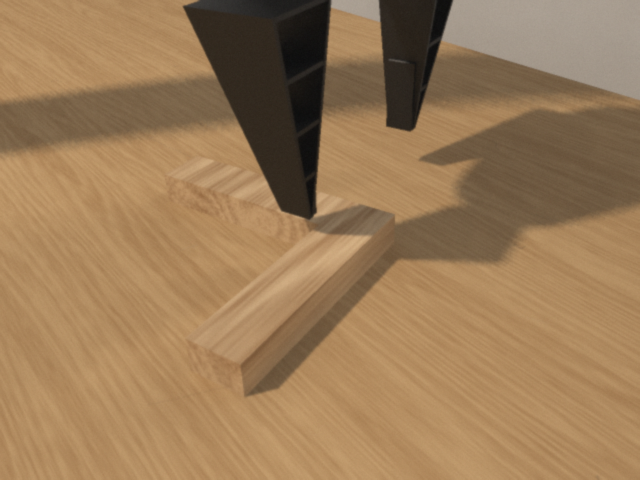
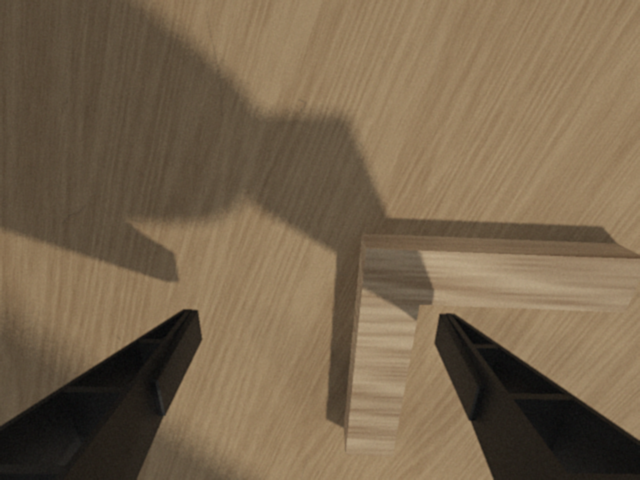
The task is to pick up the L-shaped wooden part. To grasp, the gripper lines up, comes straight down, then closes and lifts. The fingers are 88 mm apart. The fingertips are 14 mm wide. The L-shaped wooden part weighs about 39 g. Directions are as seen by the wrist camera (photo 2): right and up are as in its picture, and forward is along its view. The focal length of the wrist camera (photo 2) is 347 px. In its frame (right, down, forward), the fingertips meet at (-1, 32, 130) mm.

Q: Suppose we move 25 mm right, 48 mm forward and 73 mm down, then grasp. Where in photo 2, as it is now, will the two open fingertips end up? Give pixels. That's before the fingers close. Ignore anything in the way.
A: (282, 444) and (454, 447)

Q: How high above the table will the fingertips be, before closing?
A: 7 mm

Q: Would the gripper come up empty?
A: No.

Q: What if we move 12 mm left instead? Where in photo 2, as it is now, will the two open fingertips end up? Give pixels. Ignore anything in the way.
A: (168, 324) and (403, 328)

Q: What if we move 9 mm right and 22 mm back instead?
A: (205, 341) and (487, 345)

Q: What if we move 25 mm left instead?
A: (134, 324) and (369, 328)
